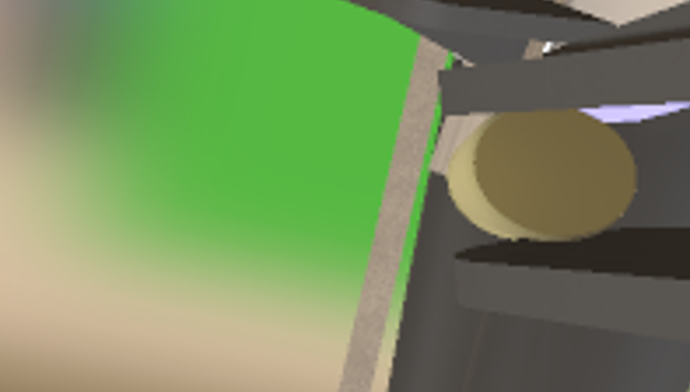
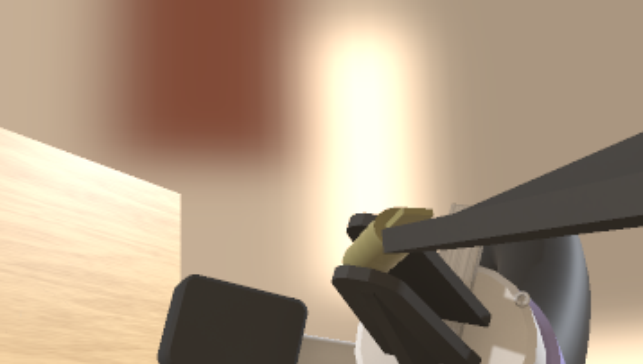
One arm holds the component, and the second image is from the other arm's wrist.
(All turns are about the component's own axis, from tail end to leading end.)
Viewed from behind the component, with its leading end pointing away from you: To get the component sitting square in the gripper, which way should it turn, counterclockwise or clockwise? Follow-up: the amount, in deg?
counterclockwise, 18°
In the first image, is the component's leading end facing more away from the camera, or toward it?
away
